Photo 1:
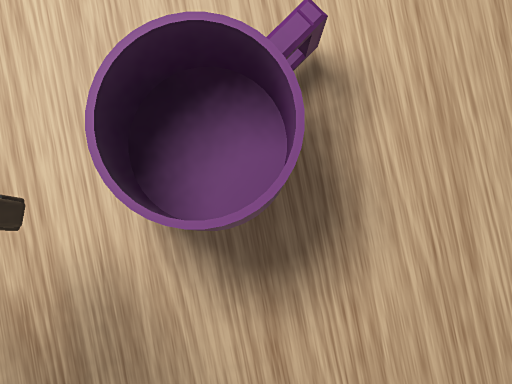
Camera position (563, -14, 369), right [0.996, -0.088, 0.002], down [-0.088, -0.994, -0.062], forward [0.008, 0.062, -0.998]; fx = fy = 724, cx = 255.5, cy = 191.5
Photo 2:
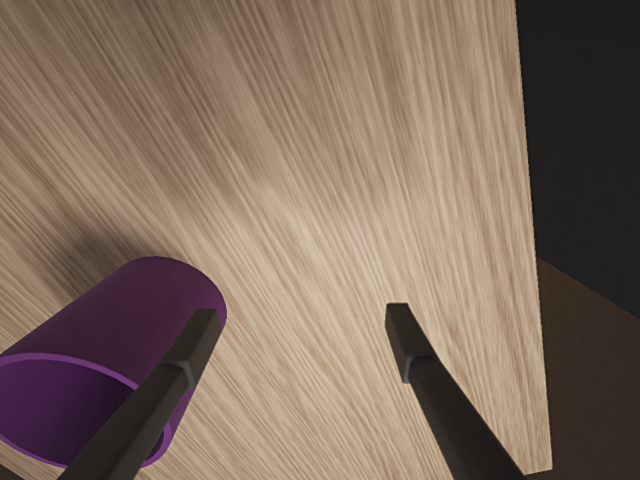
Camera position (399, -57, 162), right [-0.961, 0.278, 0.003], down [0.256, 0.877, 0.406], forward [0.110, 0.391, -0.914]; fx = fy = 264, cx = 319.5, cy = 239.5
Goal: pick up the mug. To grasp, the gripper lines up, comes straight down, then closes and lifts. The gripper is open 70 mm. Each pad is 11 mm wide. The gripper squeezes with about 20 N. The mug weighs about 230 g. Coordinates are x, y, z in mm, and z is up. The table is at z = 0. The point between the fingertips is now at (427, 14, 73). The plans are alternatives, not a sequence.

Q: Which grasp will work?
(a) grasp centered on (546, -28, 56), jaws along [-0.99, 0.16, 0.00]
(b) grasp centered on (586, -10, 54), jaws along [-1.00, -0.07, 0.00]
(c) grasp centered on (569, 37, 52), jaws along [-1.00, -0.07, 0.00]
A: (c)

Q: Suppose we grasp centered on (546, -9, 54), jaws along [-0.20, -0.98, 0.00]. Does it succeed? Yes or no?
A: Yes

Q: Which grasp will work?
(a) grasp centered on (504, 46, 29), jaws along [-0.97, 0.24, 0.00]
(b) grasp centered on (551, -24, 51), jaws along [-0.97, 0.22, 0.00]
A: (a)

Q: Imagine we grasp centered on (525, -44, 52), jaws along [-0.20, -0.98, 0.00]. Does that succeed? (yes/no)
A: no

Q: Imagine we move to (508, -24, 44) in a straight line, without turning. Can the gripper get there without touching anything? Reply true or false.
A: true

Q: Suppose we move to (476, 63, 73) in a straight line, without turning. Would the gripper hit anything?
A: Yes
